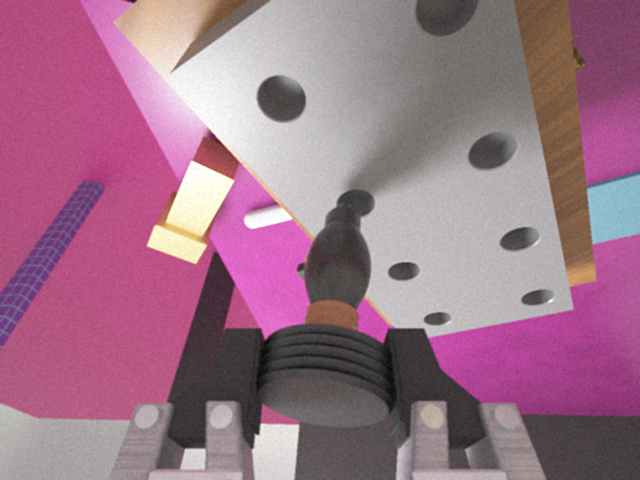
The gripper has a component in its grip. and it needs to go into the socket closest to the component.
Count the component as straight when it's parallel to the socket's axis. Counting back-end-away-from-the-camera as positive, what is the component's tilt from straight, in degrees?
-2 degrees

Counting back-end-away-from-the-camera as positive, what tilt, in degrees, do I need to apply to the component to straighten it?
2 degrees

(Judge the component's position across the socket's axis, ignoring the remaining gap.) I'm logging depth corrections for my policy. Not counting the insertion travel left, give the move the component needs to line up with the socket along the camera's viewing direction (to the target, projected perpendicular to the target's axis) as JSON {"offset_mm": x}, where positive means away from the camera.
{"offset_mm": 2.5}

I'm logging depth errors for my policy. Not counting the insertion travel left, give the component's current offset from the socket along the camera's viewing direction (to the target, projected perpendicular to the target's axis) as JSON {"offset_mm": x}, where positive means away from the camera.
{"offset_mm": -2.5}

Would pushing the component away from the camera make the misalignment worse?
No

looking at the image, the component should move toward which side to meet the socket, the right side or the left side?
the right side

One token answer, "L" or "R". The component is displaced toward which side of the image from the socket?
L

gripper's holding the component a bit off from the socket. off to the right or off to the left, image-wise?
to the left

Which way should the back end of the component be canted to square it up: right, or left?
It should be canted right.

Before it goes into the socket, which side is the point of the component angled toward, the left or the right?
It's angled toward the right.

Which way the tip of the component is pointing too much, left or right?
It points too much to the right.
